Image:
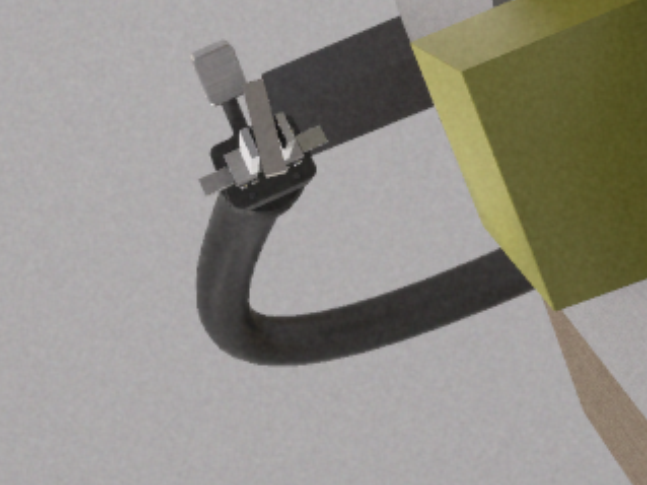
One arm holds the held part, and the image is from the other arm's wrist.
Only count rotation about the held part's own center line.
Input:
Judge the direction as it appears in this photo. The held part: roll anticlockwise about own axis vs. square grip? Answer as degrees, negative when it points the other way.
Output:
-10
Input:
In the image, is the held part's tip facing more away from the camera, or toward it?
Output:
Toward
